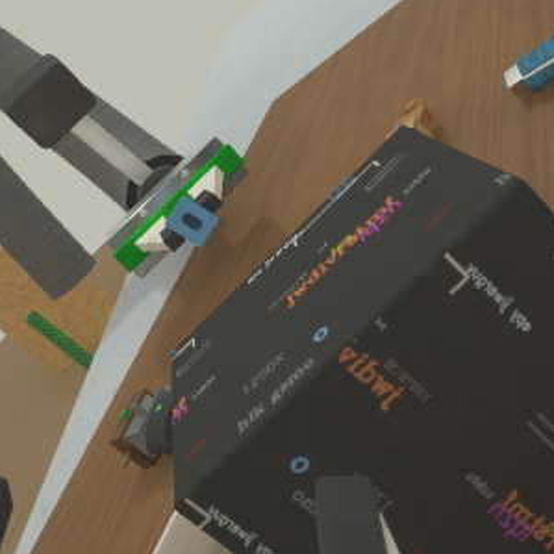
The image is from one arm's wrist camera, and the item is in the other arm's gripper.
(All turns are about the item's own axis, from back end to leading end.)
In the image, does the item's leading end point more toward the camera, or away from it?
Toward
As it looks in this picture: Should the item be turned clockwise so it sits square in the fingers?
Yes
